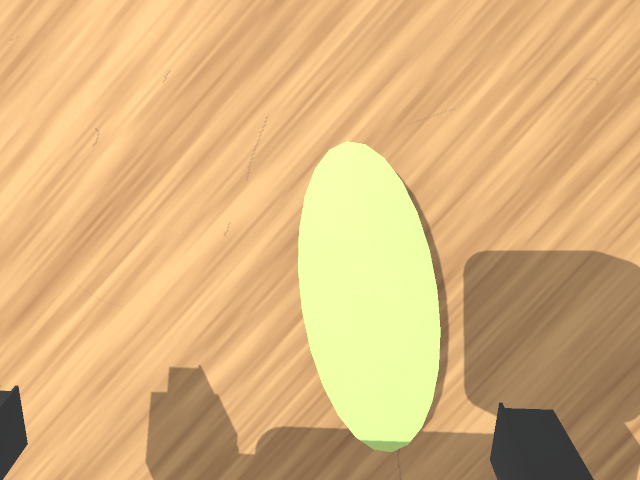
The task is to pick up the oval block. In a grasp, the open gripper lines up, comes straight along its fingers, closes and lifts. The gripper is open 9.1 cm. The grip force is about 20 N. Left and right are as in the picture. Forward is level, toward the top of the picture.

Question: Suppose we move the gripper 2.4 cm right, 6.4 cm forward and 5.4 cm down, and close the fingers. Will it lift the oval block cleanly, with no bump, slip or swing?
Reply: No.

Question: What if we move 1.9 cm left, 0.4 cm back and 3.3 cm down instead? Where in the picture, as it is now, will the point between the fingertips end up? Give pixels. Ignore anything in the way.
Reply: [194, 386]

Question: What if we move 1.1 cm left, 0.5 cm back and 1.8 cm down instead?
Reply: [219, 410]

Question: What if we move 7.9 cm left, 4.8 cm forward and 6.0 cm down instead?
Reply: [3, 178]

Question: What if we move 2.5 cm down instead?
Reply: [269, 381]
